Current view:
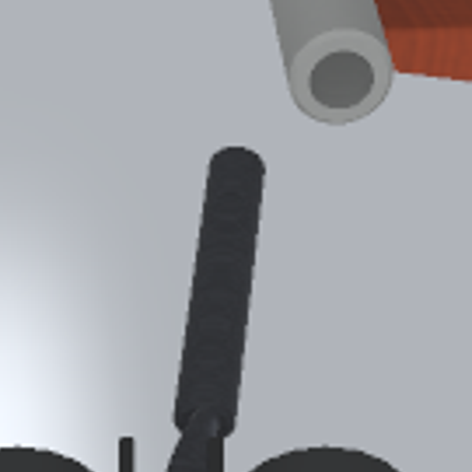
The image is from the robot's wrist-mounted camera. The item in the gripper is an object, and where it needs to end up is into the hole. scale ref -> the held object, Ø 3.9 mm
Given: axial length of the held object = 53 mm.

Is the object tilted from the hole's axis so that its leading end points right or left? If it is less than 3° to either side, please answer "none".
right
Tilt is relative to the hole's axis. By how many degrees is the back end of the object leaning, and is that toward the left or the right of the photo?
11.8°, toward the left.
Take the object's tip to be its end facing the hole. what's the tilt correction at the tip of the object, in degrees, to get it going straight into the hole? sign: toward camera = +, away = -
-7.9°
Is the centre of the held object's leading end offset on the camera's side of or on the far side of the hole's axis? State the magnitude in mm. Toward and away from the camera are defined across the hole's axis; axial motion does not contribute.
far side, 3 mm
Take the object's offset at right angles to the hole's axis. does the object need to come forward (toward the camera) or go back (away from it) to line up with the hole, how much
forward, 3 mm
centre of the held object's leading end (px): [237, 164]
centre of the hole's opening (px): [341, 80]
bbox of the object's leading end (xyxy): [209, 142, 265, 185]
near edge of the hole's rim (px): [336, 51]
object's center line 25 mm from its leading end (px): [202, 437]
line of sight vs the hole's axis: 30.2°
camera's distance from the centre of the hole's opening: 14.2 cm
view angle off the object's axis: 41.6°
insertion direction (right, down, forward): [-0.06, -0.66, 0.74]
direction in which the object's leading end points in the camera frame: [0.11, -0.78, 0.61]
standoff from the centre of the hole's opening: 3 mm
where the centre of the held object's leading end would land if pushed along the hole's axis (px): [233, 140]
